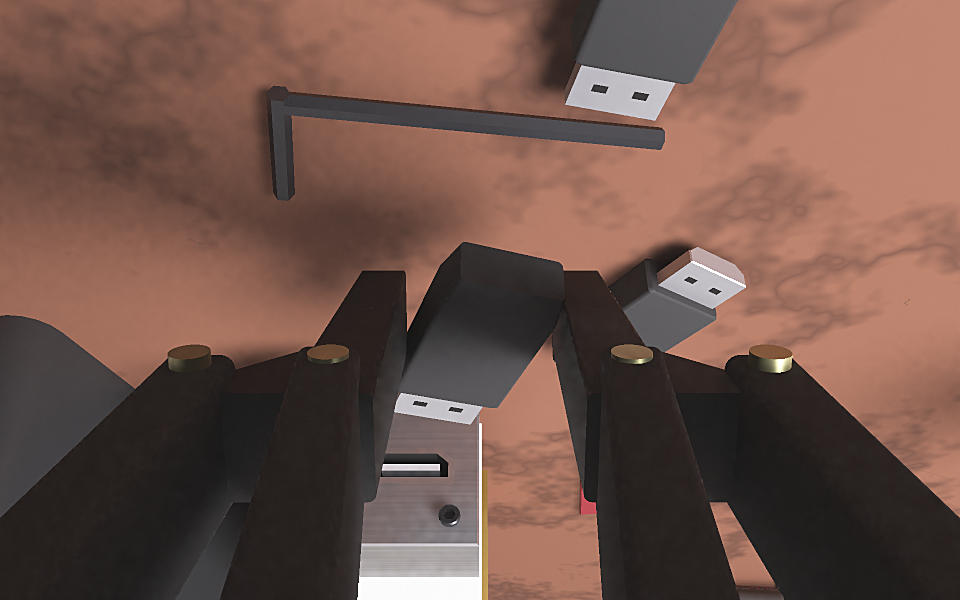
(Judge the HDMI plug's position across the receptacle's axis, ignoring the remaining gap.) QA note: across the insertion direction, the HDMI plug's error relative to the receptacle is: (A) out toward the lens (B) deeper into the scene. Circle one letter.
A

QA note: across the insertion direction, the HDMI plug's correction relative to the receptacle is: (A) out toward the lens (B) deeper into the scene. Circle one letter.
B

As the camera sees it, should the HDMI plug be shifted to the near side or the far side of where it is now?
the far side

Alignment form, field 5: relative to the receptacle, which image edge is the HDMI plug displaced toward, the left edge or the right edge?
Right edge

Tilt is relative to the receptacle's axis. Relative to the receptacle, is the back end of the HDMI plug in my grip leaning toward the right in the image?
Yes
